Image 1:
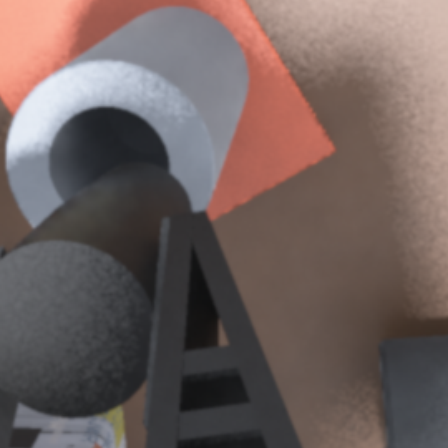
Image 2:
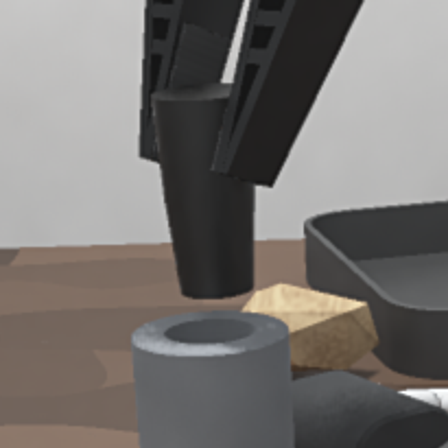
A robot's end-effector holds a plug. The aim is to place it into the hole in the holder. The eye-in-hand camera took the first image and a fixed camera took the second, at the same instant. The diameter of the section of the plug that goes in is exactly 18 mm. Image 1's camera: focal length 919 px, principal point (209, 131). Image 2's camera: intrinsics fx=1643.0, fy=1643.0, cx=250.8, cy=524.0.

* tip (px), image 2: (217, 289)
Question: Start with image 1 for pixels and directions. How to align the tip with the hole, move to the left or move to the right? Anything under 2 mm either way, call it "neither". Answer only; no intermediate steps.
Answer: left
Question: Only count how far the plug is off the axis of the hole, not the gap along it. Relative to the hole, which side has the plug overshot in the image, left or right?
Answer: Right
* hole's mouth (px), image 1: (108, 166)
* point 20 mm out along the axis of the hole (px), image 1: (74, 211)
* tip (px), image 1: (140, 213)
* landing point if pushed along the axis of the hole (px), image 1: (148, 198)
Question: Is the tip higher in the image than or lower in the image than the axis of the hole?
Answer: lower
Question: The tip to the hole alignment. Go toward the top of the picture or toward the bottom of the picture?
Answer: up
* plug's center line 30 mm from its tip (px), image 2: (204, 138)
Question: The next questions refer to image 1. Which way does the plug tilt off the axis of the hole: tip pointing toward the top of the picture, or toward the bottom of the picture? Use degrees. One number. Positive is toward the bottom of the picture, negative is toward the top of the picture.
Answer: +2
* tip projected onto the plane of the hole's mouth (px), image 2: (219, 320)
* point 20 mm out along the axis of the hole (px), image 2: (203, 230)
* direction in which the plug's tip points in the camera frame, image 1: [0.12, -0.22, 0.97]
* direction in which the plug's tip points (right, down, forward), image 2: [0.07, 0.91, 0.40]
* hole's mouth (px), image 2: (209, 331)
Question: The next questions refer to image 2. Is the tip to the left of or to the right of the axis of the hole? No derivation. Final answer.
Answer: right
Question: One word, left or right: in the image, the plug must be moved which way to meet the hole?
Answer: left
